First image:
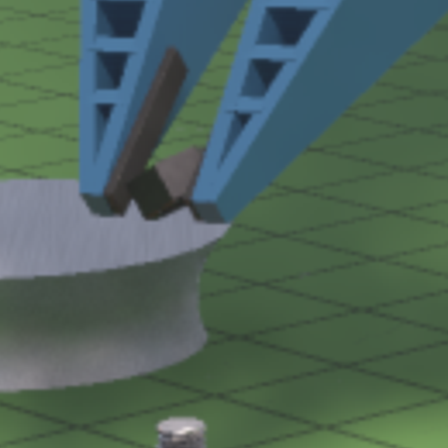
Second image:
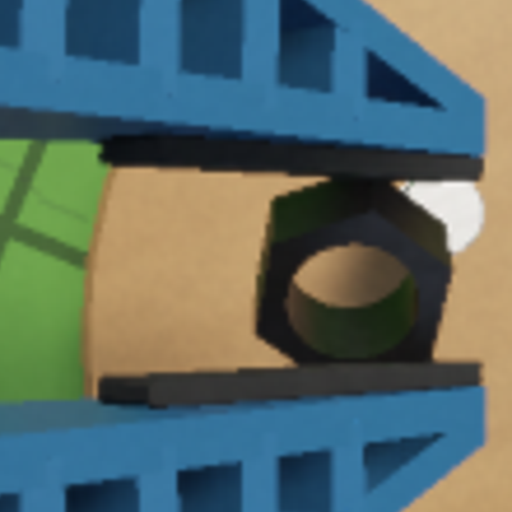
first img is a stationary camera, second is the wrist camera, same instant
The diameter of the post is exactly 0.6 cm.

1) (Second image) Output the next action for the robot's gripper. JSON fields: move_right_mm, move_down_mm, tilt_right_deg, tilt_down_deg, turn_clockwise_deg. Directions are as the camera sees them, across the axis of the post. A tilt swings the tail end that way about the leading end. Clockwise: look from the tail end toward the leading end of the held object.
{"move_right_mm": 8.5, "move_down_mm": -3.6, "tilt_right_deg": 2, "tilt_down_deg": -33, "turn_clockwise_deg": 0}
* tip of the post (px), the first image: (180, 424)
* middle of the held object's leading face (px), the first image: (183, 202)
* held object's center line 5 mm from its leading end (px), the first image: (164, 166)
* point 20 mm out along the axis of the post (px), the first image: (175, 261)
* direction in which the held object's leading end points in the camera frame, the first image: [0.48, 0.88, -0.04]
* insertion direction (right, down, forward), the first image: [0.02, 0.96, 0.27]
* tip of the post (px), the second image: (442, 212)
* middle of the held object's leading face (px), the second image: (349, 252)
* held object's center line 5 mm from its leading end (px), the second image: (353, 302)
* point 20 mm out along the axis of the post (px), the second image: (488, 194)
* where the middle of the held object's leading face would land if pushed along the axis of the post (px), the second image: (318, 264)
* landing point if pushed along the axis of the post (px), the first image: (190, 404)
